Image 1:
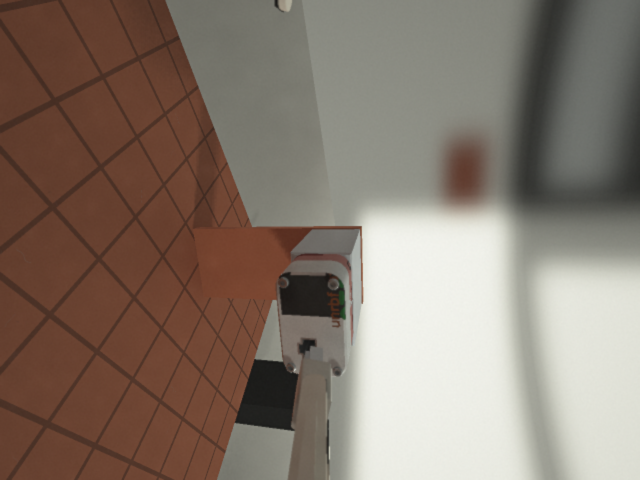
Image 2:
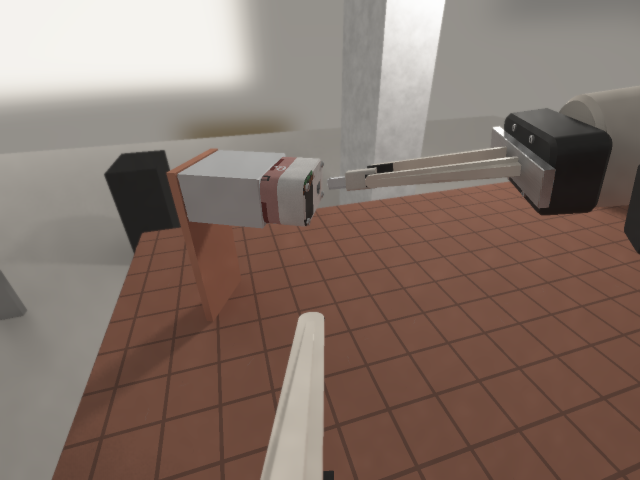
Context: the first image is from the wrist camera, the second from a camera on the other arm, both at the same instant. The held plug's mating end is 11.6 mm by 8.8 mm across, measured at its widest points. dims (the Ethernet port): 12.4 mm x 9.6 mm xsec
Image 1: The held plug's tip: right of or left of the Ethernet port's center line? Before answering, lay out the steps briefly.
Tip at (315, 356), Ethernet port at (309, 349)
Gap along the axis ≈ 9.3 mm
Pushed straight in, it lands at (318, 345)
Its miss has a component of 7.6 px right
Scale that way ≈ 1.8 px/mm
Offset = 7.6 / 1.8 = 4.2 mm
Answer: Right

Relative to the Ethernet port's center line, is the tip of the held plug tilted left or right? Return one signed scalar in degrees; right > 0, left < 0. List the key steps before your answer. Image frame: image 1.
Tip at (315, 356)
10 mm back along its center line: (314, 368)
If it were straight, that would be at (310, 368)
The difference has a component of 3.3 px right
At about 2.03 px/mm, that's 3.3 / 2.03 = 1.6 mm
Its back end leans asin(1.6 / 10) = 9° that way, so its tip points left
Answer: -9

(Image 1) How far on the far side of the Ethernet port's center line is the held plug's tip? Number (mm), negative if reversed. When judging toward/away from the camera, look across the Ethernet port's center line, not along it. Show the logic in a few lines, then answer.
Image 1: tip at (315, 356), Ethernet port at (309, 349)
Image 2: tip at (328, 182), Ethernet port at (318, 187)
Let g be the gap along the axis, d the offset away from image 1's camera, and s the offset to the right in image 1
s ≈ 4.2 mm
In image 1 it looks 2.0 mm out along the axis: 0.6 g + 0.8 d - 0.01 s = 2.0
In image 2 it looks 8.2 mm out along the axis: 0.98 g + 0.2 d = 8.2
Solving: g = 9.3 mm, d = -4.4 mm
Answer: -4.4

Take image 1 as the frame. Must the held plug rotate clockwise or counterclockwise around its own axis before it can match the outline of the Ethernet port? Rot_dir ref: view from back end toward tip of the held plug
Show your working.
Across its tip, its midline runs from (306, 354) to (323, 357)
Matched to the Ethernet port, that would run from (306, 356) to (323, 355)
So it's rolled about 13° clockwise
Answer: Counterclockwise

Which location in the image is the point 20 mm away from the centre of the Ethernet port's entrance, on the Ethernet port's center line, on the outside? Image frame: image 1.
(300, 372)

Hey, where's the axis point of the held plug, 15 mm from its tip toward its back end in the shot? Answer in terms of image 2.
(347, 180)

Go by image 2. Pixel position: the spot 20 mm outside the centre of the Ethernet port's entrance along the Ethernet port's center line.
(342, 188)

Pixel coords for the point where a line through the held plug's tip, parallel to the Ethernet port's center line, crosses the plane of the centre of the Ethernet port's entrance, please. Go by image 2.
(317, 181)
